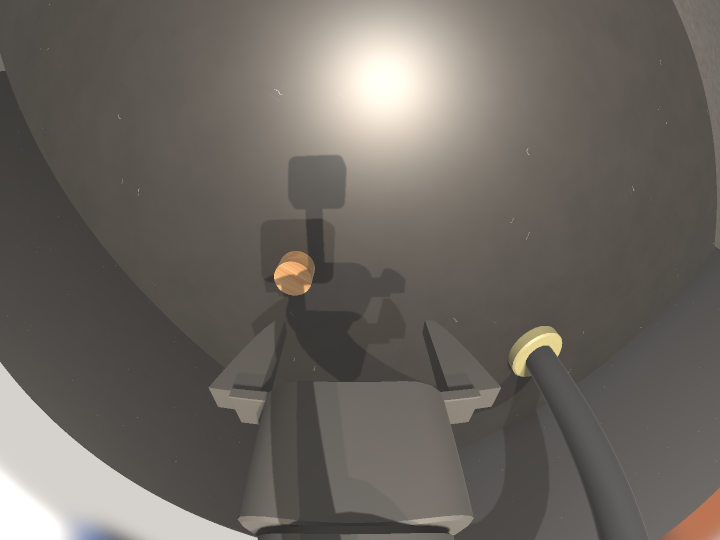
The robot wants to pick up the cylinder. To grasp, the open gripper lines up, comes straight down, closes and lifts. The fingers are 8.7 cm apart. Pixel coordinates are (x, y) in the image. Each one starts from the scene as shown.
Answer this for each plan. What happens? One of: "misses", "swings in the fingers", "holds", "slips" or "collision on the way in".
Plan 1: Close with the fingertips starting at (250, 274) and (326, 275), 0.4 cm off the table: holds
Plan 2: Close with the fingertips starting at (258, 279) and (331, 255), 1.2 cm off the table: holds
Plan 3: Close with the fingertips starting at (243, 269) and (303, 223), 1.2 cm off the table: misses
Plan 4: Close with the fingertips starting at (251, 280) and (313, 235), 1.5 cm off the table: slips
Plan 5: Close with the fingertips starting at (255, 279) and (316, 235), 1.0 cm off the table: slips
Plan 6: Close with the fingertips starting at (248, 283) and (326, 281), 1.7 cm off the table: holds
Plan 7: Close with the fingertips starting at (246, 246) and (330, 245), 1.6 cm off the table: misses
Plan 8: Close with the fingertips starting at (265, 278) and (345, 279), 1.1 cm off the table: holds
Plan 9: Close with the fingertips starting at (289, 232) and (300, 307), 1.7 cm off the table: holds
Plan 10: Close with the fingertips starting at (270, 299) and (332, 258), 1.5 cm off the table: holds
